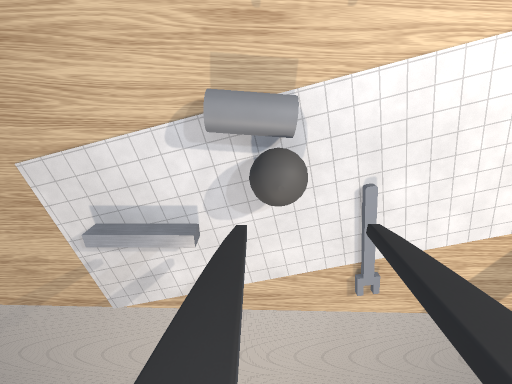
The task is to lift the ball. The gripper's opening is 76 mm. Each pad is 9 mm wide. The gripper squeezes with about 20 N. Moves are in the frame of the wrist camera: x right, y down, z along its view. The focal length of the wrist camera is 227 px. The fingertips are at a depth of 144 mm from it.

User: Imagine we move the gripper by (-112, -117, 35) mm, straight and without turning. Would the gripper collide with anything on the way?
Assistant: No.

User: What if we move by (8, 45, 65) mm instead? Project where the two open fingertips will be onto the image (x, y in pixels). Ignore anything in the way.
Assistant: (258, 267) and (341, 266)

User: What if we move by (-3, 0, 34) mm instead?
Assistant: (245, 222) and (342, 221)

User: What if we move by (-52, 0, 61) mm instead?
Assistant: (191, 218) and (276, 217)

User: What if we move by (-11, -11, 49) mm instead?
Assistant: (236, 207) and (326, 206)
